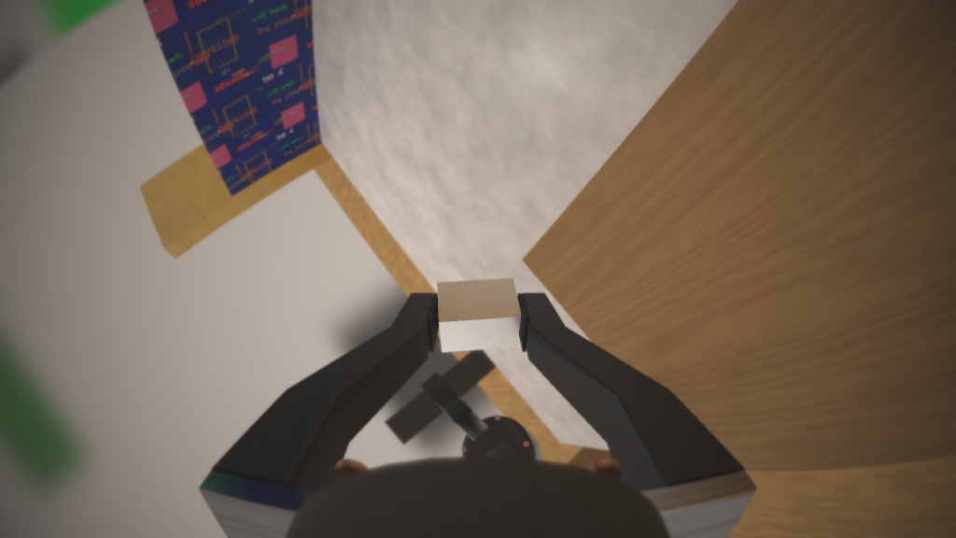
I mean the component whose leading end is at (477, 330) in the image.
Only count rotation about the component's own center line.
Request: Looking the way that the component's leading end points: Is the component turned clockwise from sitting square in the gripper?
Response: no

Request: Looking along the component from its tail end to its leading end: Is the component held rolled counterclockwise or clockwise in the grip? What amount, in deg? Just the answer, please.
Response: counterclockwise, 6°

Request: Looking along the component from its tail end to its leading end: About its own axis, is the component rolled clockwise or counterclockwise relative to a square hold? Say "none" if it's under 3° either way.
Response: counterclockwise
